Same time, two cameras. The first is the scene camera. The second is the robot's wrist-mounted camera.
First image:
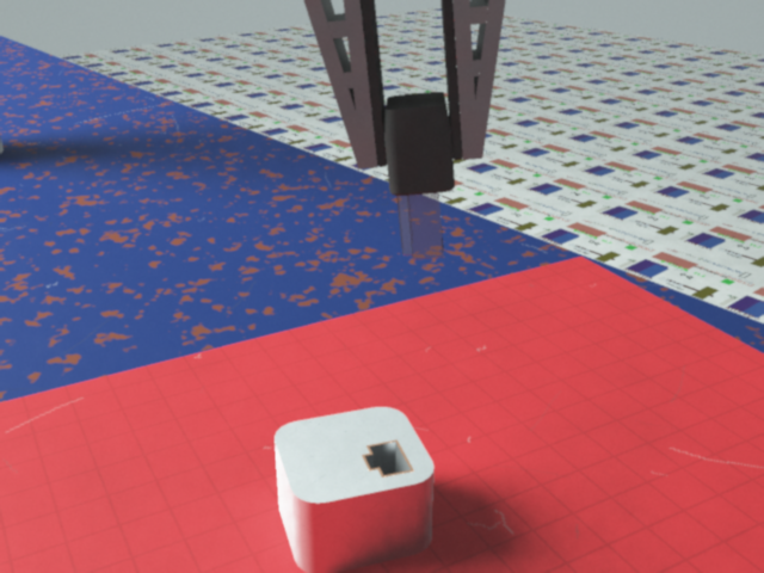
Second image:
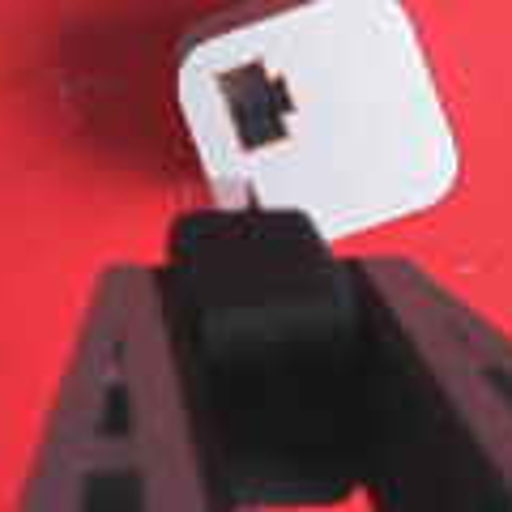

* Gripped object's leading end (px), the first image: (428, 249)
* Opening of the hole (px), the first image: (389, 458)
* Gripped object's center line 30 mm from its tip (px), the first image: (416, 112)
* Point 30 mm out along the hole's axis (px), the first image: (390, 353)
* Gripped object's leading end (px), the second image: (215, 234)
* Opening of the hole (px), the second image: (252, 105)
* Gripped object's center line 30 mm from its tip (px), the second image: (274, 390)
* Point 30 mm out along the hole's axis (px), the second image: (271, 163)
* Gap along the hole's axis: 56.6 mm
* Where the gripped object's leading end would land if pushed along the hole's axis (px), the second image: (197, 102)
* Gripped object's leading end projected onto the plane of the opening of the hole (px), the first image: (422, 460)
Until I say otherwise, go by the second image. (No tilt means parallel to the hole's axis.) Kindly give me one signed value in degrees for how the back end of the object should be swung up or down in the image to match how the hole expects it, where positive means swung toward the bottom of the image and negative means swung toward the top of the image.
-3°
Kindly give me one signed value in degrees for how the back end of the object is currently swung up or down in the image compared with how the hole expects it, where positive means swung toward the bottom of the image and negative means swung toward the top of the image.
+3°
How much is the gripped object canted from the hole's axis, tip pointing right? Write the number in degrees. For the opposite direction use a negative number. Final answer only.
-6
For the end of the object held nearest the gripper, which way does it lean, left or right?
right
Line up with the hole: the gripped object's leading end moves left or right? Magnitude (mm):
Right, 8.1 mm
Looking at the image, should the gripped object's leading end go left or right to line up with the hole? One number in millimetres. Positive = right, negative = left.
+8.1
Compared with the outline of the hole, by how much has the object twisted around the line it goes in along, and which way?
Clockwise, 20°.
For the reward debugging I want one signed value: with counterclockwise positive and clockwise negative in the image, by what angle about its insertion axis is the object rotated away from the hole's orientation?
-20°
